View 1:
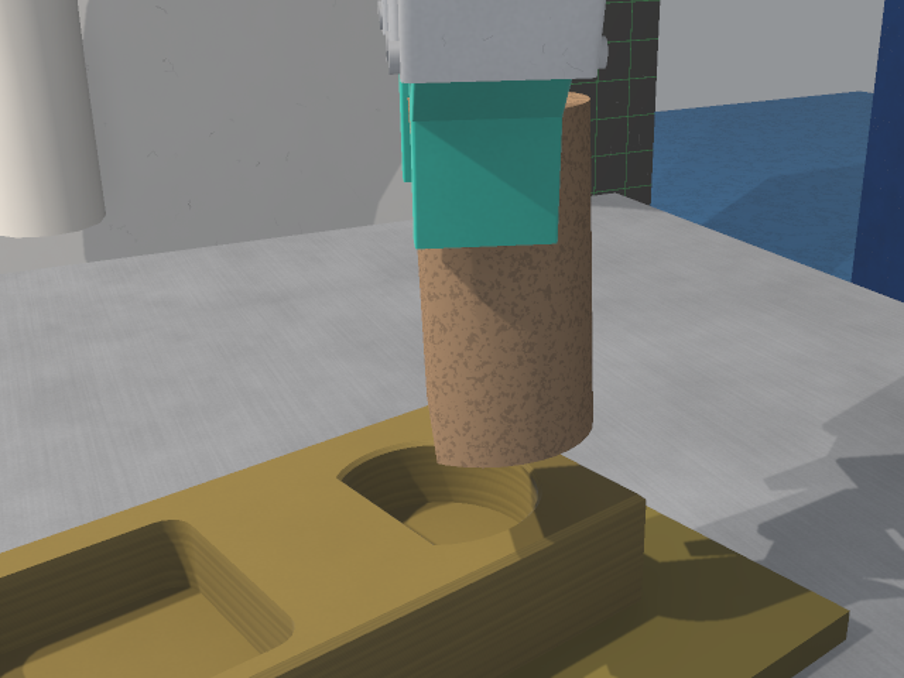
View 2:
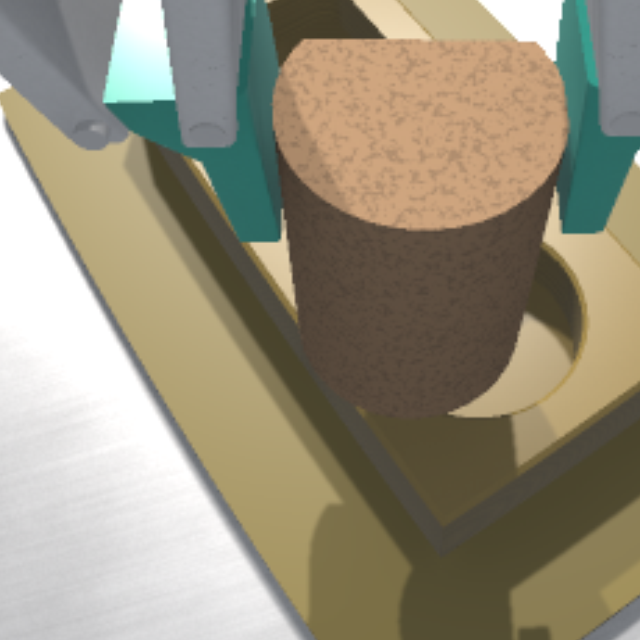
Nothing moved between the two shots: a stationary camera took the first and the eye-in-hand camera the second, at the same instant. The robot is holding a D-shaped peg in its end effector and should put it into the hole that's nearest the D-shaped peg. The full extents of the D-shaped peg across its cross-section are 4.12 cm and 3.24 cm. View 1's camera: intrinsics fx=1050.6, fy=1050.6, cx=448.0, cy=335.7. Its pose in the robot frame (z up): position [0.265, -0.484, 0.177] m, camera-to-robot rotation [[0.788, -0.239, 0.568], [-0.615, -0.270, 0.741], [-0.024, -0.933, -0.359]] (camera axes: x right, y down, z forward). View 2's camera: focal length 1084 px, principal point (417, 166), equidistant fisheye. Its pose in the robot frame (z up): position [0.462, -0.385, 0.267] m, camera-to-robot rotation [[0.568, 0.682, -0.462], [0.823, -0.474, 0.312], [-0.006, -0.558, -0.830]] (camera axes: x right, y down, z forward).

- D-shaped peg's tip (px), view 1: (489, 422)
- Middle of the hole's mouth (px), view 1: (436, 487)
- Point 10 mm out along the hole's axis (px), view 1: (434, 446)
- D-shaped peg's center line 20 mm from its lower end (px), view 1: (485, 328)
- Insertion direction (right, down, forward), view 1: [0.02, 0.93, 0.36]
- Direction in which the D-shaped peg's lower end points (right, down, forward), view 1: [0.05, 0.94, 0.32]
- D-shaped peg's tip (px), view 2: (409, 316)
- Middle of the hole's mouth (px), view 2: (476, 315)
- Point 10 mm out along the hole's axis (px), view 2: (479, 293)
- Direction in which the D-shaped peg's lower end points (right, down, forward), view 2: [-0.03, 0.58, 0.81]
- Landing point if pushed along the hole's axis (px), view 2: (410, 363)
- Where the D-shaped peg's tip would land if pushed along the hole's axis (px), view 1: (490, 517)

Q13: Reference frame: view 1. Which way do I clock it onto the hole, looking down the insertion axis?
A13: Counterclockwise

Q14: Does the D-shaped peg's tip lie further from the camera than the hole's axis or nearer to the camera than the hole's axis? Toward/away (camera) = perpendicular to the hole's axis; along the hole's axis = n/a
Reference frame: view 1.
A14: Nearer

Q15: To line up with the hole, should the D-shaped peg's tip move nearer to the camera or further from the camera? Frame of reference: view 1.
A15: Further

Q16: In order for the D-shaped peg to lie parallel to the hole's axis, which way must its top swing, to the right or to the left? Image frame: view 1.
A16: Right

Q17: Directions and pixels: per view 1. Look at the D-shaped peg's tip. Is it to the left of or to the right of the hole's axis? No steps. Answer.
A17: Right

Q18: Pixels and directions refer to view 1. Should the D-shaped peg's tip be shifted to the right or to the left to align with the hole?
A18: Left

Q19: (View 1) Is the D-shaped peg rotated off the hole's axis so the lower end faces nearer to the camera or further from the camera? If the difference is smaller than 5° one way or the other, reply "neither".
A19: neither

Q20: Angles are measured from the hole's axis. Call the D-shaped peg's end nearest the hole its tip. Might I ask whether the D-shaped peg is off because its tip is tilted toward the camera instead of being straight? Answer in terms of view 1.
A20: Yes
